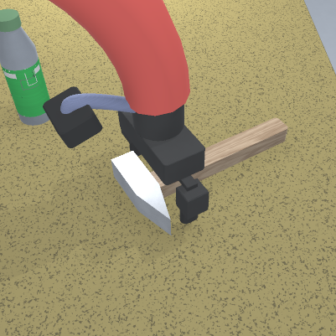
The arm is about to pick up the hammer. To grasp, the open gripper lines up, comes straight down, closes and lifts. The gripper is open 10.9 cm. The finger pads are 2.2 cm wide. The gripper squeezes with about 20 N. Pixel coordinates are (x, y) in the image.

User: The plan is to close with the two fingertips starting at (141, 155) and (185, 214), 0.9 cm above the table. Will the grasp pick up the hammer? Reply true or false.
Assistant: true
